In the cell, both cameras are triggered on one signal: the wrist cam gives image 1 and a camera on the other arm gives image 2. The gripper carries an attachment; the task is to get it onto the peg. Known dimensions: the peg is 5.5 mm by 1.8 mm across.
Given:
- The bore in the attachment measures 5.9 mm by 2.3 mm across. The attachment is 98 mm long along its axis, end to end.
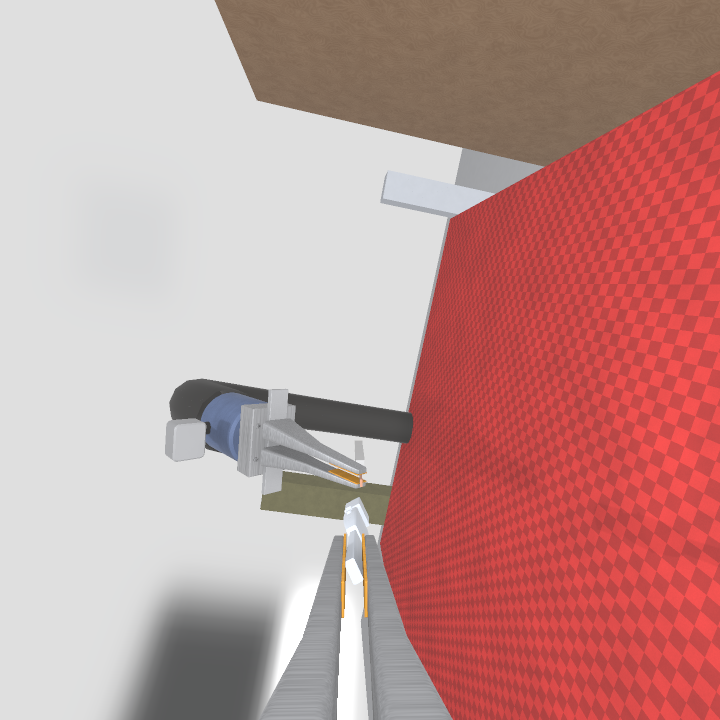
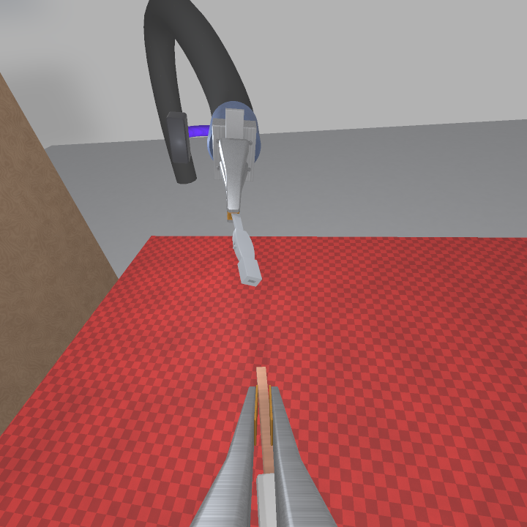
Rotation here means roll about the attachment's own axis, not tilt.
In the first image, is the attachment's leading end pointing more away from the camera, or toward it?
away

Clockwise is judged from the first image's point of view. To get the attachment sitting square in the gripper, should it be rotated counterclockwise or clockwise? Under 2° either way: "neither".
clockwise
